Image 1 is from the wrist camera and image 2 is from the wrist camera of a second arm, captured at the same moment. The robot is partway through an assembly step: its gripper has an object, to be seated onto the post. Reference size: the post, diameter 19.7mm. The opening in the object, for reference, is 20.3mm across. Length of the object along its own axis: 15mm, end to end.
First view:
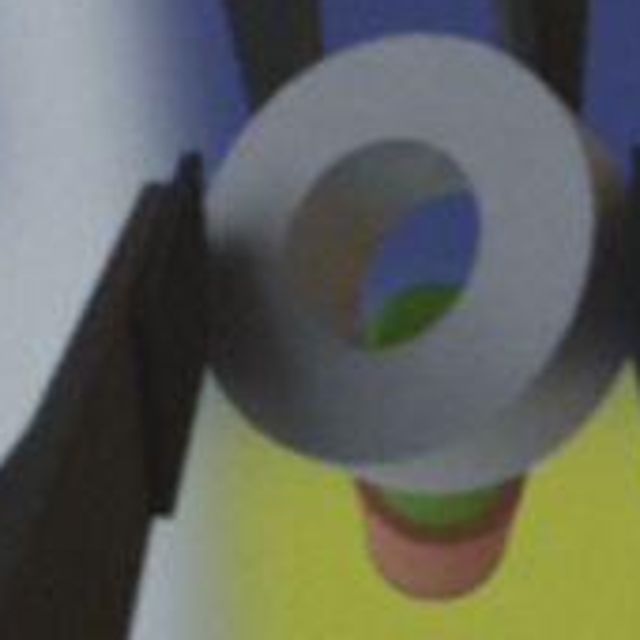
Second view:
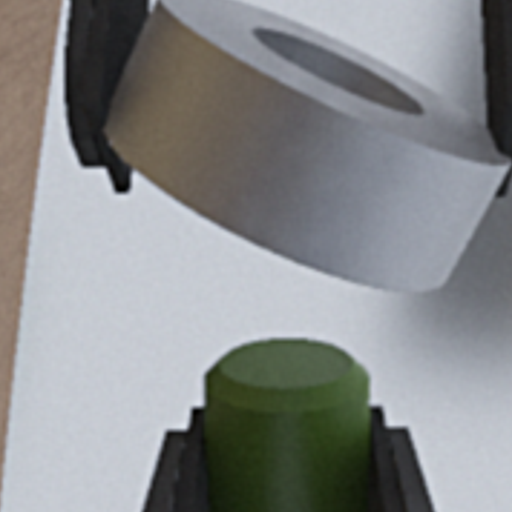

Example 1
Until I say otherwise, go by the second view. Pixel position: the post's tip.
(286, 361)
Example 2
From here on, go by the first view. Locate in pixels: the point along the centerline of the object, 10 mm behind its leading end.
(406, 259)
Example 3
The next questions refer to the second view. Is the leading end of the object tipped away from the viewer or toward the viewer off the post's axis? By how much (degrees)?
away, 3°
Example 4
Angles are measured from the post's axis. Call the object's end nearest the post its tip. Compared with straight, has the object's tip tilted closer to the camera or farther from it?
Farther from the camera.
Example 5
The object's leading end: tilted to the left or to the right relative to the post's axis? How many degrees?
left, 26°
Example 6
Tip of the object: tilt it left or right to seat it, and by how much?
Right by 26°
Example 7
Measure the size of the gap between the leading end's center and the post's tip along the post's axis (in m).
0.0208 m
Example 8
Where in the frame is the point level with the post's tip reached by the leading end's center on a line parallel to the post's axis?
(280, 366)
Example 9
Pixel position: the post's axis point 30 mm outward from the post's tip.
(282, 108)
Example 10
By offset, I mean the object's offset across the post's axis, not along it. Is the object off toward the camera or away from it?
toward
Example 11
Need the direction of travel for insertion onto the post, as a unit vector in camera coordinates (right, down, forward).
[0.02, 0.88, 0.47]
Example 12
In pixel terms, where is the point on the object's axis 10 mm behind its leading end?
(317, 113)
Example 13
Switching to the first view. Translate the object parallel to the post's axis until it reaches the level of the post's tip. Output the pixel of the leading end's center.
(448, 344)
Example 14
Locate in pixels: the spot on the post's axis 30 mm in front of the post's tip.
(447, 276)
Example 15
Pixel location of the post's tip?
(443, 358)
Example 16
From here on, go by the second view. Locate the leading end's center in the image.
(277, 192)
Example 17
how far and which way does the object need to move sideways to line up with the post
0.7 mm right
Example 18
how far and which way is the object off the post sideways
0.7 mm left
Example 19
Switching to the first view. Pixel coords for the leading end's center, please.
(451, 288)
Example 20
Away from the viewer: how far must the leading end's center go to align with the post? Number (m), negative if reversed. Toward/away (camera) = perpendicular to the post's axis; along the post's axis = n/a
-0.0017
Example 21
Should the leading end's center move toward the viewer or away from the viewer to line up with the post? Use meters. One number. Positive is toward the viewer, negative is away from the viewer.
0.0017
